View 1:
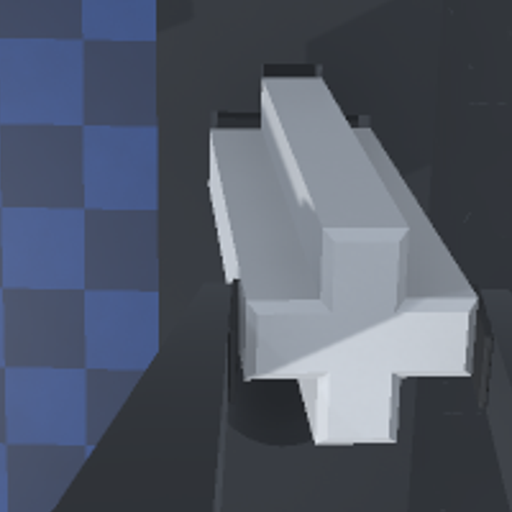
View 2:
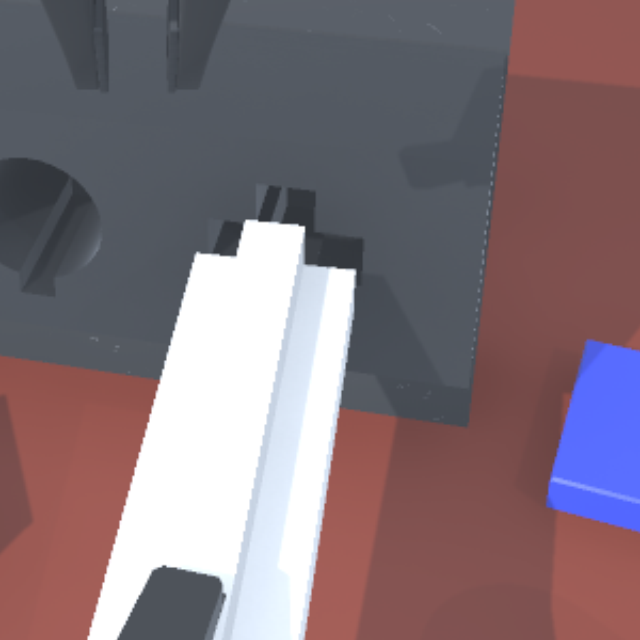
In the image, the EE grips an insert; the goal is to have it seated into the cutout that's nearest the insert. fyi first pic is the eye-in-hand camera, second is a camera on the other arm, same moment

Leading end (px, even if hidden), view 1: [288, 155]
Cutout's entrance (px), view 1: [289, 142]
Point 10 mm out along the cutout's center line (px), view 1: [289, 159]
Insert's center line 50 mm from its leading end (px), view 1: [327, 252]
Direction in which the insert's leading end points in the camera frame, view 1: [-0.08, -0.37, 0.93]
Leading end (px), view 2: [275, 278]
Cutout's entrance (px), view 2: [284, 252]
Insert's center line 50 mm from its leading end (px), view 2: [224, 520]
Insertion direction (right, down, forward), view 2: [0.25, -0.50, 0.83]
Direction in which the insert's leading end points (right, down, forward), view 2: [0.21, -0.59, 0.78]
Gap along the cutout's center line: 7.5 mm
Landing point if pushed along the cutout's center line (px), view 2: [283, 251]
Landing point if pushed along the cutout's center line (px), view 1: [288, 142]
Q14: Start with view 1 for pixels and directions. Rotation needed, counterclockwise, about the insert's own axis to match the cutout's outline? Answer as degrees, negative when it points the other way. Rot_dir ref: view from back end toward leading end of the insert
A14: 0.0
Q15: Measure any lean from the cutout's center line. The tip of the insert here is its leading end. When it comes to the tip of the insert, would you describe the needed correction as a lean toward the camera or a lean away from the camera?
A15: Toward
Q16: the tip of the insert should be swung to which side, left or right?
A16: right
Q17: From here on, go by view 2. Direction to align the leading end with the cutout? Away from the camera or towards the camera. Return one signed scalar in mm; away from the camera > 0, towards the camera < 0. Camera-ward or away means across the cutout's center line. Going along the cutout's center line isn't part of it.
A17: 0.1
